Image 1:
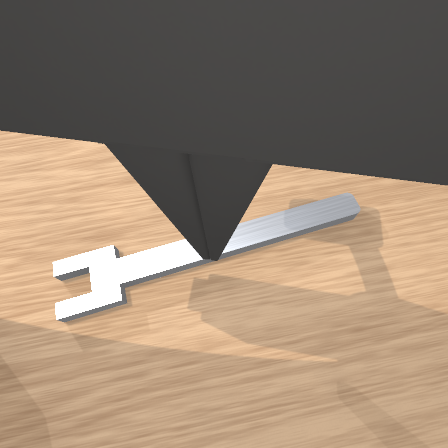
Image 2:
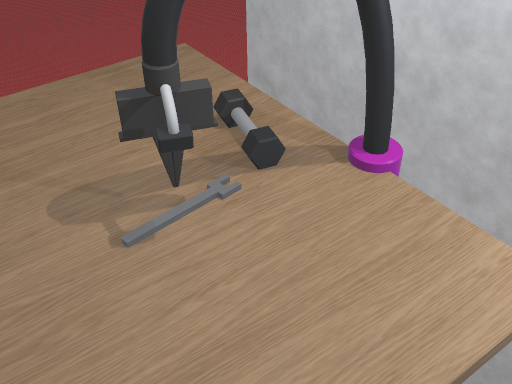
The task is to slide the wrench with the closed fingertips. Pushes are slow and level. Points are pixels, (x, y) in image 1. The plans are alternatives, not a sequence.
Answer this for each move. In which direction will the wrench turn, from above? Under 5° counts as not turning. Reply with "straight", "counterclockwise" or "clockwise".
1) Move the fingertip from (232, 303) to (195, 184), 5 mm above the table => counterclockwise
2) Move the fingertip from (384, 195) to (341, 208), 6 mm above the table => straight
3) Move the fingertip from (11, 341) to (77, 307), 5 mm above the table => straight
